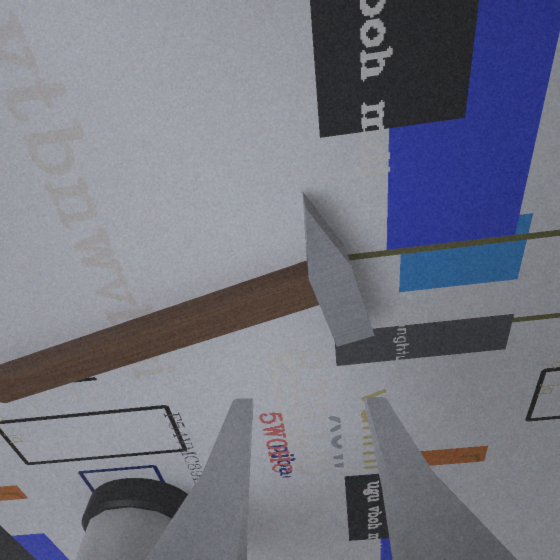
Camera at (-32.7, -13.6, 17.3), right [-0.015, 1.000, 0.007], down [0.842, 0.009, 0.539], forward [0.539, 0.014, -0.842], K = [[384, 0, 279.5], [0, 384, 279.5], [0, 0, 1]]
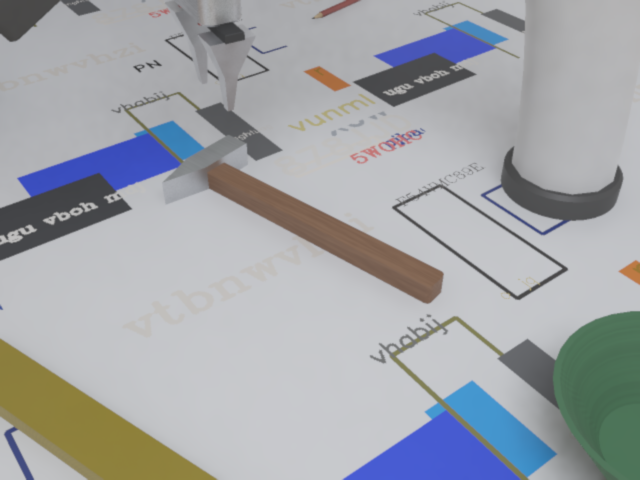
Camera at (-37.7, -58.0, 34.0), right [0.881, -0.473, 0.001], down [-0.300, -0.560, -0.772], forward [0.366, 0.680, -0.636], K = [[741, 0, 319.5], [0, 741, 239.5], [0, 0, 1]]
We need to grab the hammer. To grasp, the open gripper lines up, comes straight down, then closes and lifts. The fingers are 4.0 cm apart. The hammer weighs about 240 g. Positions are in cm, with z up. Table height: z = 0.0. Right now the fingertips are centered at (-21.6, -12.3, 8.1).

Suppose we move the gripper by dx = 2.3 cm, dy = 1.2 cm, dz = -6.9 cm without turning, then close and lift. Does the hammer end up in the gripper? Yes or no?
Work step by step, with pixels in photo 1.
Open fingertips: (282, 328) and (356, 327)
Their height above the table: 1.2 cm
Way in: a finger hits the hammer at (359, 334).
Answer: No

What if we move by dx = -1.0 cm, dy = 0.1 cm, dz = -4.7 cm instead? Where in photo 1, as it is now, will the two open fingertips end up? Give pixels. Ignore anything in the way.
(259, 302) and (348, 301)

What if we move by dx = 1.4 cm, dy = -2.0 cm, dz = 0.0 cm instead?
(199, 425) and (306, 424)
